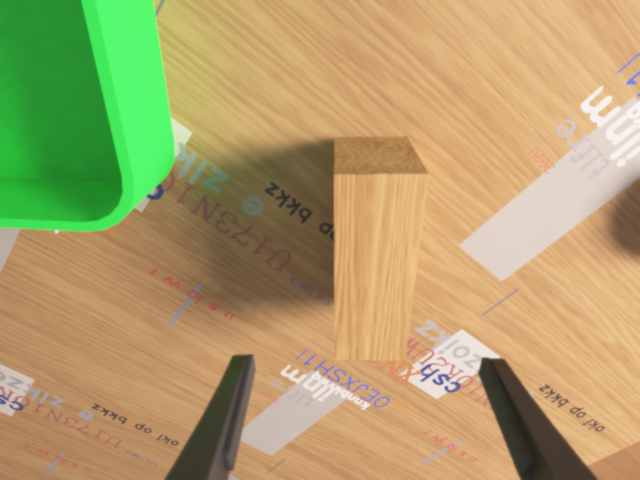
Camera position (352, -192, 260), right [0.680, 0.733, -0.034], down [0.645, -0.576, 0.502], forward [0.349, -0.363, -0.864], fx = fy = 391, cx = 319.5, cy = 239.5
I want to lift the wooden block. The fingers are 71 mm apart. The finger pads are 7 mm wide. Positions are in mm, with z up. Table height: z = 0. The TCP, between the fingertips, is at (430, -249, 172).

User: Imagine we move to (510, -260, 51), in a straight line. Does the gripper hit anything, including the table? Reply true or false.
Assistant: true

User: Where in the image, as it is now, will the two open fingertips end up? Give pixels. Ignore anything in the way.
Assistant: (364, 293) and (471, 294)

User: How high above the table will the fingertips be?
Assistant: 51 mm
